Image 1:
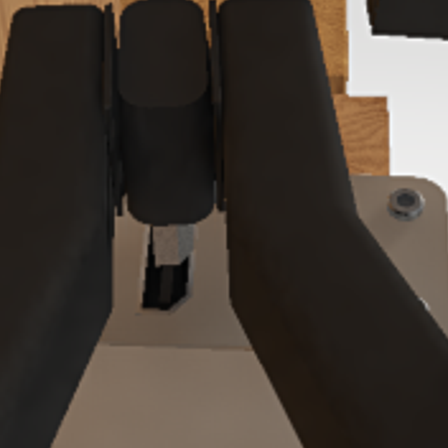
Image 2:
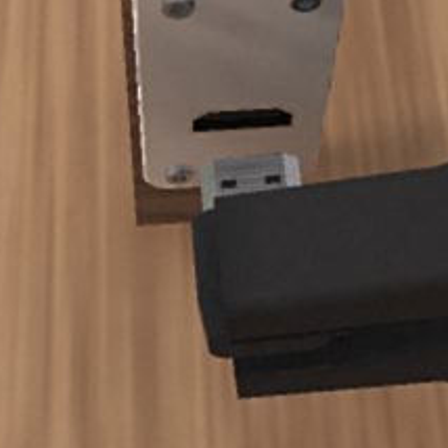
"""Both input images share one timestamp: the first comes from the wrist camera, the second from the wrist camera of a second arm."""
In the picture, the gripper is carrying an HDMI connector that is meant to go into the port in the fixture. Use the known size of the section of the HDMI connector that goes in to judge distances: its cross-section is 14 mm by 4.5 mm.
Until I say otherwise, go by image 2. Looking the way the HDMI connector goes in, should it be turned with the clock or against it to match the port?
With it
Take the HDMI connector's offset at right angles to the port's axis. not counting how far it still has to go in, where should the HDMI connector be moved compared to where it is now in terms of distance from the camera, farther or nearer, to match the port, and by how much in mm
farther, 1.2 mm
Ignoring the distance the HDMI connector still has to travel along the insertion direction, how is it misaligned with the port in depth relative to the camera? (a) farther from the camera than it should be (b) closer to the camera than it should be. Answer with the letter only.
b
